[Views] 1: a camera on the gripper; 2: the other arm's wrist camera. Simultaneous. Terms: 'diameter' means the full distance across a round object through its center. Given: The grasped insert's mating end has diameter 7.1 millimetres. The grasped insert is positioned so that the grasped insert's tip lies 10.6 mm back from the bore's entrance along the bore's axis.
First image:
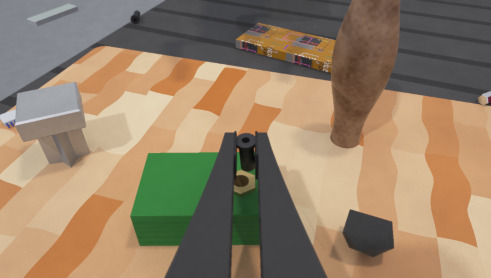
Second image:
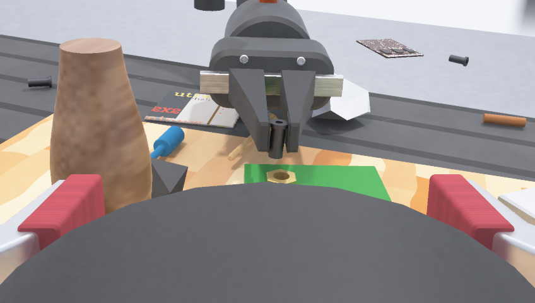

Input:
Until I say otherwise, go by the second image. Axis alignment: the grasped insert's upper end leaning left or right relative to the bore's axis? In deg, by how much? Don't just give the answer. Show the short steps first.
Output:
Tip at (275, 156)
10 mm back along its center line: (277, 137)
If it were straight, that would be at (276, 137)
The difference has a component of 1.1 px right
At about 2.08 px/mm, that's 1.1 / 2.08 = 0.5 mm
Its upper end leans asin(0.5 / 10) = 3° that way, so its tip points left
Answer: Right, 3°

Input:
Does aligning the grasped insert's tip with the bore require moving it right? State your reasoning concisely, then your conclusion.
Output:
Tip at (275, 156), bore at (281, 175)
Gap along the axis ≈ 10.6 mm
Pushed straight in, it lands at (274, 175)
Its miss has a component of 7.2 px left
Scale that way ≈ 2.01 px/mm
Offset = 7.2 / 2.01 = 3.6 mm
Answer: Yes

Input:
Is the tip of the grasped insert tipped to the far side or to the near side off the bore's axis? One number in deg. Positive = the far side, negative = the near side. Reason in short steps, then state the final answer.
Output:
Tip at (275, 156)
10 mm back along its center line: (277, 137)
If it were straight, that would be at (276, 137)
The difference has a component of 0.6 px to the far side
At about 0.84 px/mm, that's 0.6 / 0.84 = 0.7 mm
Its upper end leans asin(0.7 / 10) = 4° that way, so its tip points to the near side
Answer: -4
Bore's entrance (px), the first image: (240, 180)
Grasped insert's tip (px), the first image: (247, 166)
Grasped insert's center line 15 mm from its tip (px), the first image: (246, 144)
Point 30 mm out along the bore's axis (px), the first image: (240, 134)
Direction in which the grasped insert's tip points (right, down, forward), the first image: [0.06, 0.72, 0.69]
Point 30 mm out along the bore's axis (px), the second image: (284, 119)
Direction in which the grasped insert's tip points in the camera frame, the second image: [-0.10, 0.93, 0.36]
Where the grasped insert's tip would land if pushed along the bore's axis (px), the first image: (247, 181)

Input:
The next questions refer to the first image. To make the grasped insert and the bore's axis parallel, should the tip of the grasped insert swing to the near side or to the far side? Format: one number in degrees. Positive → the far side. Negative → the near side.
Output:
-4

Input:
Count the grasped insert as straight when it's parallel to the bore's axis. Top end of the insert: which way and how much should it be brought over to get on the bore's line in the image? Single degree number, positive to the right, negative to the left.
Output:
3°

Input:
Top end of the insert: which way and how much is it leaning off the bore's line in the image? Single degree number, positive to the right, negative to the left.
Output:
-3°
